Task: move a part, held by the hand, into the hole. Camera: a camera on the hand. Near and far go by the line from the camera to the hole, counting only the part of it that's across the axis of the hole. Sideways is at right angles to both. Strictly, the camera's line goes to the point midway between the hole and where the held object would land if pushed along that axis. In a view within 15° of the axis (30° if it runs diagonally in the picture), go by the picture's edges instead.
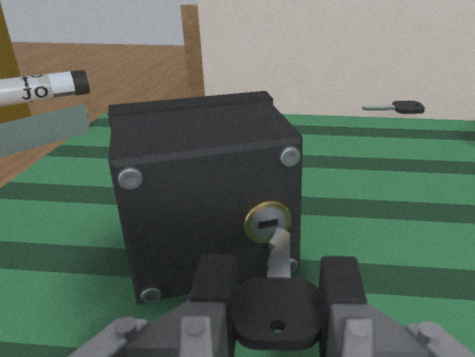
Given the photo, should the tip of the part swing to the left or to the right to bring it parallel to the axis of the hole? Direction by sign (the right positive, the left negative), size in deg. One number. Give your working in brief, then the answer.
Tip at (279, 231)
30 mm back along its center line: (278, 292)
If it were straight, that would be at (310, 288)
The difference has a component of 29.9 px to the left
At about 3.51 px/mm, that's 29.9 / 3.51 = 8.5 mm
Its tail end leans asin(8.5 / 30) = 16° that way, so its tip points to the right
=> -16
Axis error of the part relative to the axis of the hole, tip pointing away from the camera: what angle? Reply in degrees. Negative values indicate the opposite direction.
7
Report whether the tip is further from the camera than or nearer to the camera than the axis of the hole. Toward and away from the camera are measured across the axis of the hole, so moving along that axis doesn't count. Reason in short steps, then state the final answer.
Tip at (279, 231), hole at (268, 223)
Gap along the axis ≈ 2.2 mm
Pushed straight in, it lands at (277, 227)
Its miss has a component of 7.9 px further from the camera
Scale that way ≈ 2.28 px/mm
Offset = 7.9 / 2.28 = 3.5 mm
=> further
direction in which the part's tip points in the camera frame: [0.00, -0.44, 0.90]
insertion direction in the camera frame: [-0.31, -0.42, 0.85]
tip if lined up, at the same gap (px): (270, 227)
